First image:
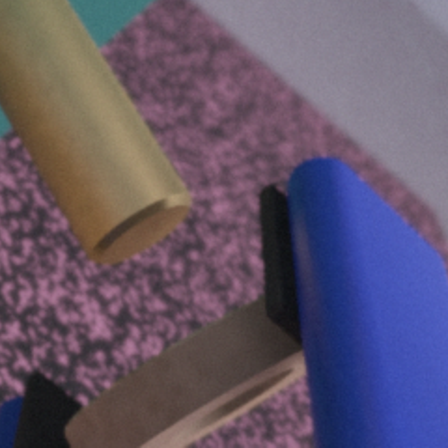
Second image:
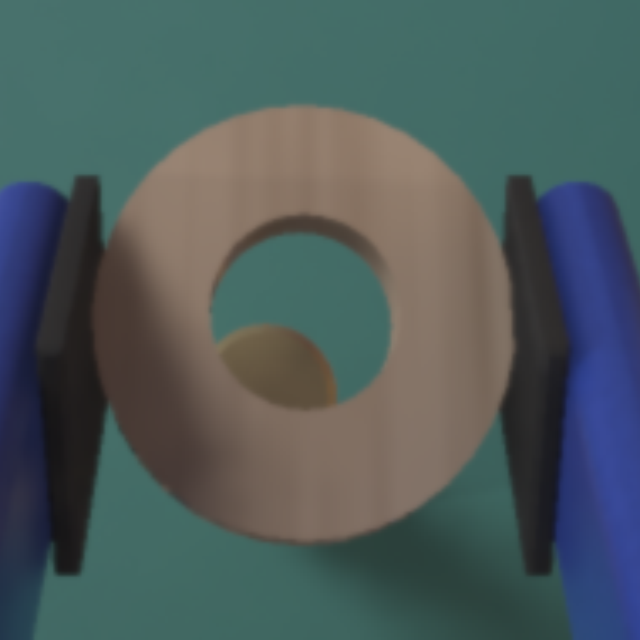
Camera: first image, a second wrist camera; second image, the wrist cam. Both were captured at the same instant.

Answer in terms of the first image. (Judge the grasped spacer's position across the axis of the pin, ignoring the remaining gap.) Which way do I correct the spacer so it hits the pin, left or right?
right

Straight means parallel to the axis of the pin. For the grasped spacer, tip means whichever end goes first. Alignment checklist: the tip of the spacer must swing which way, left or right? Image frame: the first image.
left

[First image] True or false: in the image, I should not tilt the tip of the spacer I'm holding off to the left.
False

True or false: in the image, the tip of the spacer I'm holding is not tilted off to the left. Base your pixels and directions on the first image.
True

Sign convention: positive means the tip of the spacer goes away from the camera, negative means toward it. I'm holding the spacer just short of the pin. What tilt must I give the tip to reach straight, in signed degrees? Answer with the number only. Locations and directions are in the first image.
2

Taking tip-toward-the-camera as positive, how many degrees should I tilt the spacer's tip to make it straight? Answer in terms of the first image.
-2 degrees

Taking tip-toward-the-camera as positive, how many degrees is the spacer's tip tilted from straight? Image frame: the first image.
2 degrees

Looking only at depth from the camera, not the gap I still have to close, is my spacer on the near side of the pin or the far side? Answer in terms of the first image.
It's on the far side.

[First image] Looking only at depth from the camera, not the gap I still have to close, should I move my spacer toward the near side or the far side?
Toward the near side.

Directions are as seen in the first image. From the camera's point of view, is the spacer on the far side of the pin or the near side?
The far side
